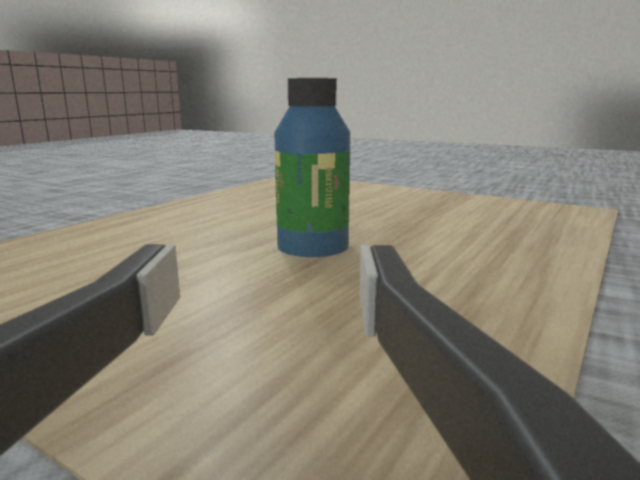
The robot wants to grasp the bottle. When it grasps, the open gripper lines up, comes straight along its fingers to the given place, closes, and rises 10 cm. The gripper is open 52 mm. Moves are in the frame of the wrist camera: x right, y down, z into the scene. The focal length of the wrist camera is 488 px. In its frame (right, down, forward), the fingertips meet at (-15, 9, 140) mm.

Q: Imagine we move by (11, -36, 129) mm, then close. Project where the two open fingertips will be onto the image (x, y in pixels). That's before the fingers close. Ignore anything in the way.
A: (265, 191) and (360, 191)

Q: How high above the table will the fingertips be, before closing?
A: 40 mm

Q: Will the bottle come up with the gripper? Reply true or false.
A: false
